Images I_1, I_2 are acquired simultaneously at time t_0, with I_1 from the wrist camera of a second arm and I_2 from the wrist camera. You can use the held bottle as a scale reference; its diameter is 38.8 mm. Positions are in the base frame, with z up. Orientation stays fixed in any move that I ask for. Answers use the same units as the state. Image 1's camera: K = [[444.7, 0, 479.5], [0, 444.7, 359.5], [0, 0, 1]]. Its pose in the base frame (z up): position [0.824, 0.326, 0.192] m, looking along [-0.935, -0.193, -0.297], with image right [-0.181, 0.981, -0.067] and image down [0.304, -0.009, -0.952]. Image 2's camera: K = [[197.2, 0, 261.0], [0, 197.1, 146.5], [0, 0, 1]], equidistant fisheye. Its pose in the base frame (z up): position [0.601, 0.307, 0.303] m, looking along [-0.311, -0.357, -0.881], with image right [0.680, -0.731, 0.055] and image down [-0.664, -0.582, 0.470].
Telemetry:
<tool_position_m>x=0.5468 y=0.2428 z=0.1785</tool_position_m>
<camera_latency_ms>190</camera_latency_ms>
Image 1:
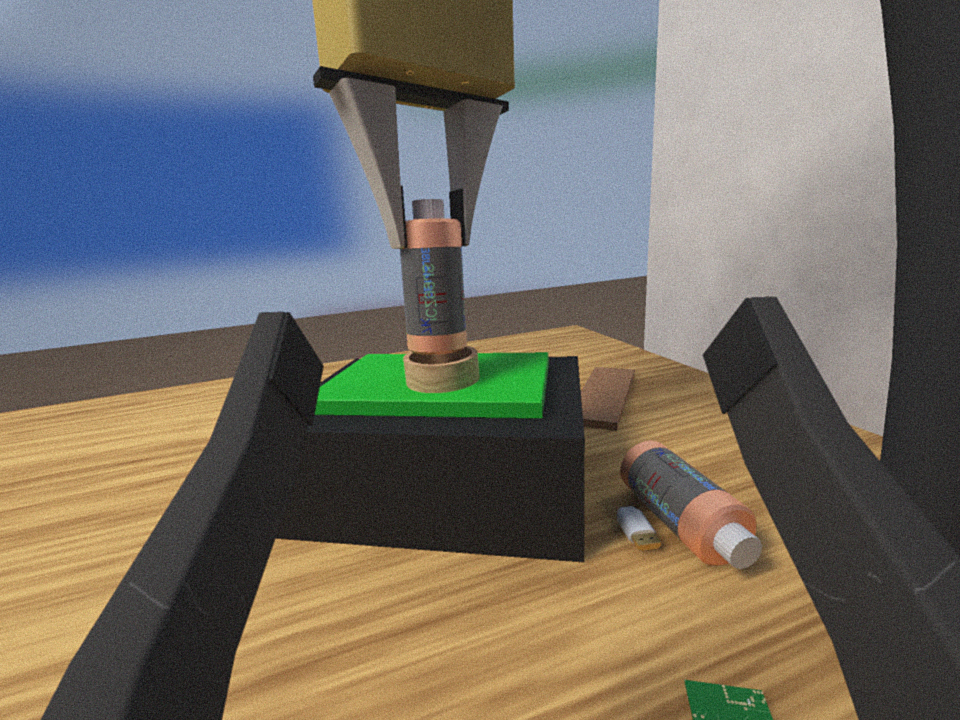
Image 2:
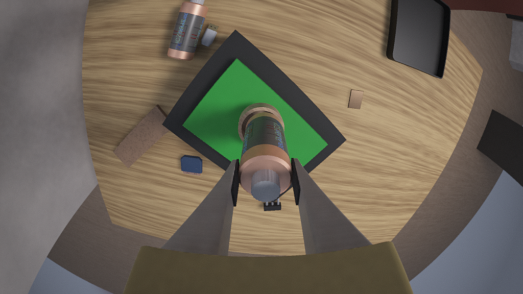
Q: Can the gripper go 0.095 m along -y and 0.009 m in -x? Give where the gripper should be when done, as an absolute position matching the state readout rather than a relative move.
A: x=0.5378 y=0.1478 z=0.1785
